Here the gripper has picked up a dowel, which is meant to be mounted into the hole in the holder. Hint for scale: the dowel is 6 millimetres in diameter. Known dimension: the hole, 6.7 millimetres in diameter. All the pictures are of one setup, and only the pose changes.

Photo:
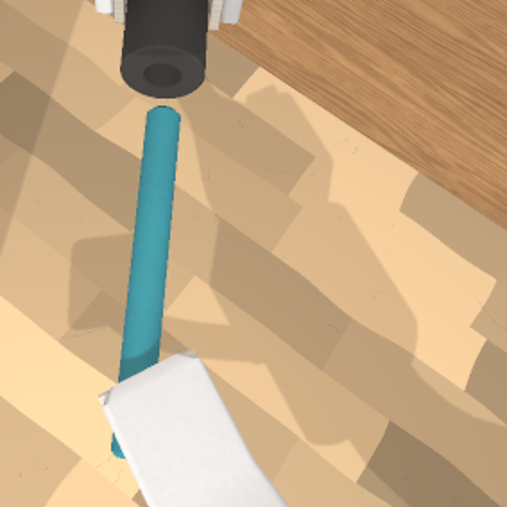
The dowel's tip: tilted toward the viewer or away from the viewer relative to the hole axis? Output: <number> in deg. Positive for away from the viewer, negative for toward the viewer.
-4
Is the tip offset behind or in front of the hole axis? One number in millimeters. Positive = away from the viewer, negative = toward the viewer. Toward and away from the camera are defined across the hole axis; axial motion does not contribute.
+3
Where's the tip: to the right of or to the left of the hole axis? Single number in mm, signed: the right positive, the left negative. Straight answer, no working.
+1

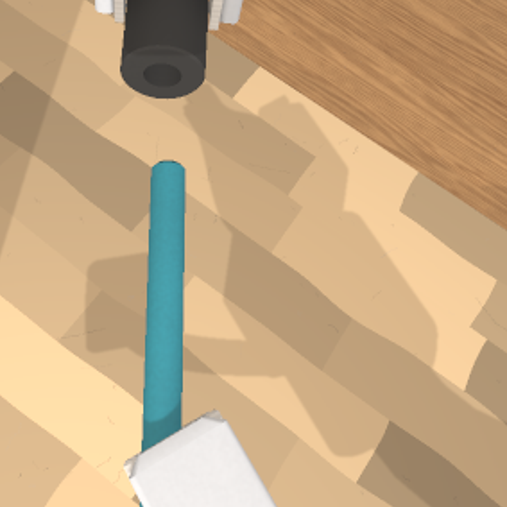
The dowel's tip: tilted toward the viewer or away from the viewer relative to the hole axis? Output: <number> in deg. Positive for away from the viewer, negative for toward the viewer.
-1
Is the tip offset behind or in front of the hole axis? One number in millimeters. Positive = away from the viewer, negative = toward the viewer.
+6
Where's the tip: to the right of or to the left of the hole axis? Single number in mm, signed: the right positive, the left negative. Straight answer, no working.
+2

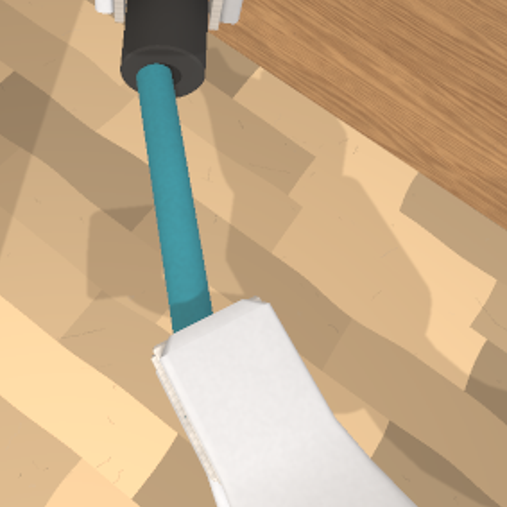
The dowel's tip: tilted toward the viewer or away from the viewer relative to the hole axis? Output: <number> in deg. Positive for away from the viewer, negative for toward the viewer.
+5
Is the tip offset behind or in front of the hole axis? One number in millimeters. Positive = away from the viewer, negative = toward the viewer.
-1
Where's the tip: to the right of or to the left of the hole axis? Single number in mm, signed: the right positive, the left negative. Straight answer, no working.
-2

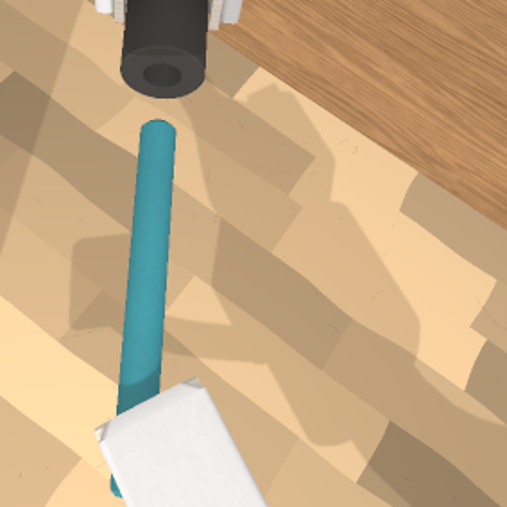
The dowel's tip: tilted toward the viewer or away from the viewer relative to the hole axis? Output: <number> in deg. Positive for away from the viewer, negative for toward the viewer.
0
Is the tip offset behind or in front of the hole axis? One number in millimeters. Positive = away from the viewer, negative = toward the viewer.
0
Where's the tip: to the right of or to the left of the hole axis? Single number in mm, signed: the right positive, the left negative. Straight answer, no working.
0
